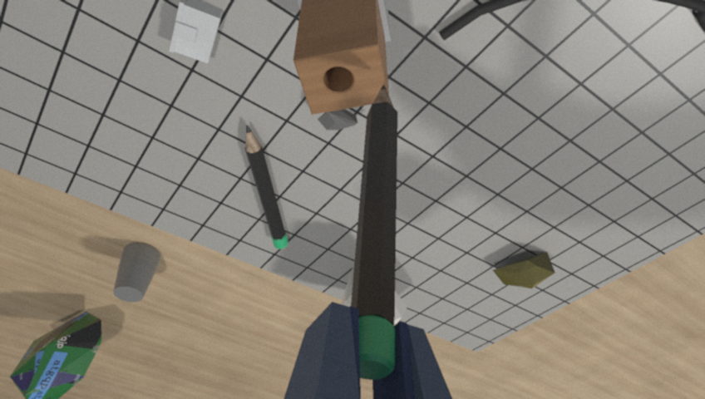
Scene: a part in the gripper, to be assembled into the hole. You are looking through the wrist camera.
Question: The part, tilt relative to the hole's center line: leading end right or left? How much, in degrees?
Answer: right, 3.7 degrees

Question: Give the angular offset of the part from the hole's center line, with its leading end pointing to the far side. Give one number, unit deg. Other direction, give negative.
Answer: 2.0

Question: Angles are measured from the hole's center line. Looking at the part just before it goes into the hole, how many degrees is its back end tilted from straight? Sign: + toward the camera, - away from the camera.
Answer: +2.0°

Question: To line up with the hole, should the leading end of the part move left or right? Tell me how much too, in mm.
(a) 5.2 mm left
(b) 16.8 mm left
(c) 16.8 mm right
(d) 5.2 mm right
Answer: b

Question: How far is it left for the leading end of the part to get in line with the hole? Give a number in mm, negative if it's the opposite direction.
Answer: 16.8

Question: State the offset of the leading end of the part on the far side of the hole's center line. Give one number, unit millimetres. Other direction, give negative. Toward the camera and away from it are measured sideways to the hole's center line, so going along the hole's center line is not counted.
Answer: -1.8

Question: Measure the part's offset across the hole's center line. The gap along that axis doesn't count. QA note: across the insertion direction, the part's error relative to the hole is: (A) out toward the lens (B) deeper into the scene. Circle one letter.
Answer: A
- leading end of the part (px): [383, 86]
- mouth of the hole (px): [338, 80]
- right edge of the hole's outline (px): [353, 80]
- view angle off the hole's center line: 34.5 degrees
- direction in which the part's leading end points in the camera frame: [0.06, -0.71, 0.70]
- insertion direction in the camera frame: [0.00, -0.73, 0.68]
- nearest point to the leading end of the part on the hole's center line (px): [337, 91]
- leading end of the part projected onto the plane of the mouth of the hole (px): [382, 75]
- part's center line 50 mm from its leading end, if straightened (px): [389, 183]
